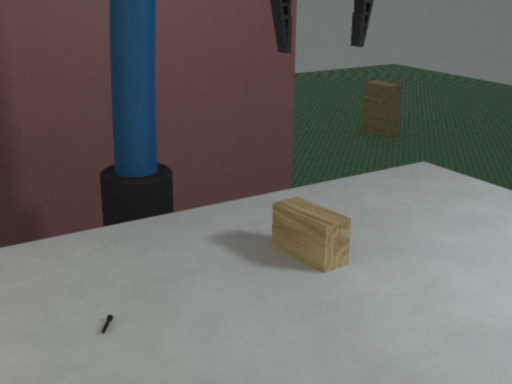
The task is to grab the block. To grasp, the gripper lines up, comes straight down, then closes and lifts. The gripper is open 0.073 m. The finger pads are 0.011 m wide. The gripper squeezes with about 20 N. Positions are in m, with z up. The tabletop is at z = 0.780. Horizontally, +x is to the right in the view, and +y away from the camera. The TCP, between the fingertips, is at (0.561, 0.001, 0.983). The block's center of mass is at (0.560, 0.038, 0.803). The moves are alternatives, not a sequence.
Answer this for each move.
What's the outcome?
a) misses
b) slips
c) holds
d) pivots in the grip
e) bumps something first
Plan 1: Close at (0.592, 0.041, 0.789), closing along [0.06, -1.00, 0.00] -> b
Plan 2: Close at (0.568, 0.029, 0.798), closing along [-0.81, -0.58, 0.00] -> c
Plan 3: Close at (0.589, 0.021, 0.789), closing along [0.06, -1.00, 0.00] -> b
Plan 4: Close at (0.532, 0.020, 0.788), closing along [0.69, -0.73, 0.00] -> a
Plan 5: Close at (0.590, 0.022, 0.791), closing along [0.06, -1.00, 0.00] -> b
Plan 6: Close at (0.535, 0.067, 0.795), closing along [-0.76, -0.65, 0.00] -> c
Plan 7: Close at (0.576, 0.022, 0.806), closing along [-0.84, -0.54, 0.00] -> c
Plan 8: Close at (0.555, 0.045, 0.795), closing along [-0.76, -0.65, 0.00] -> c
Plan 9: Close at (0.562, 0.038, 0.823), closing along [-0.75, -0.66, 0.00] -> c
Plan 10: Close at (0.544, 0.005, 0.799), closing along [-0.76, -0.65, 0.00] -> e
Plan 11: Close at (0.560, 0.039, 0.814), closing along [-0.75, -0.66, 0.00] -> c
